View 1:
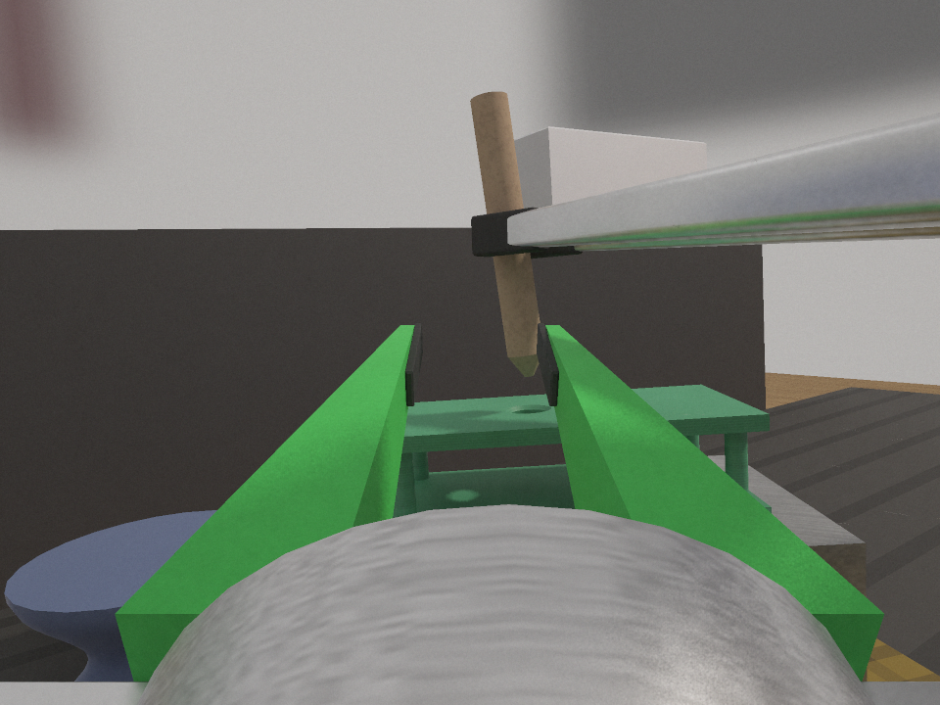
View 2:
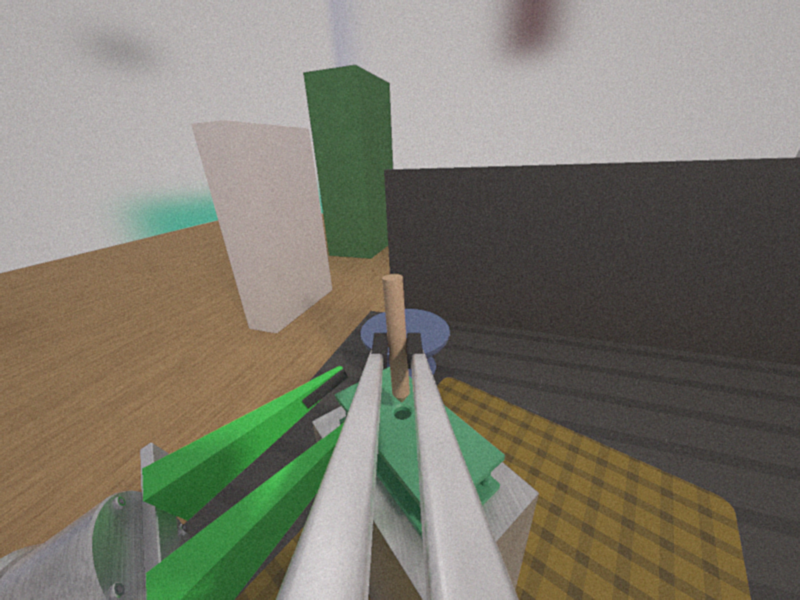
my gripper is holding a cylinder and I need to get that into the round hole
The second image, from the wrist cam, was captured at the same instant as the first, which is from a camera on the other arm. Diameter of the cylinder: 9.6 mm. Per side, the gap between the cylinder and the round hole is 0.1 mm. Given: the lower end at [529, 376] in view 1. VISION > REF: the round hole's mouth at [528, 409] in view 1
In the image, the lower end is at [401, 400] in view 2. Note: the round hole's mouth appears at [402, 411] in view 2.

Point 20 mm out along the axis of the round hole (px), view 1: [524, 333]
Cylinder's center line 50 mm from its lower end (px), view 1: [501, 183]
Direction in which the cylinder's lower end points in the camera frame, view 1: [0.15, 0.99, 0.07]
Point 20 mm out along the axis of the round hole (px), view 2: [400, 384]
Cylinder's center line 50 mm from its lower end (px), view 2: [395, 318]
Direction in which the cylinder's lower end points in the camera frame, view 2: [0.07, 0.94, 0.34]
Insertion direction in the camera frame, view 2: [0.04, 0.91, 0.42]
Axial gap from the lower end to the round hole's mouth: 8.8 mm
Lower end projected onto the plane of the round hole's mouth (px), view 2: [402, 412]
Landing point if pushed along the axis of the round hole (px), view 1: [531, 409]
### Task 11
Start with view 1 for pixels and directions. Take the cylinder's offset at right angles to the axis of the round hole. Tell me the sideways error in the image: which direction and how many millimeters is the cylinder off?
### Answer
Right, 0.6 mm
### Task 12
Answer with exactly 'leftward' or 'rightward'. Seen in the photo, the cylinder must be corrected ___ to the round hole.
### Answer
leftward
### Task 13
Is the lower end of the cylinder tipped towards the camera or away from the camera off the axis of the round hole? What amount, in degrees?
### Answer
Towards, 1 degree
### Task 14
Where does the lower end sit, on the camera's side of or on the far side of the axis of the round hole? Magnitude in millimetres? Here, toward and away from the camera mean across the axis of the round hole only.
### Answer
Camera's side, 0.5 mm
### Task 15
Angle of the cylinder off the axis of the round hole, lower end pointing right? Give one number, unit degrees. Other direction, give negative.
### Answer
+5
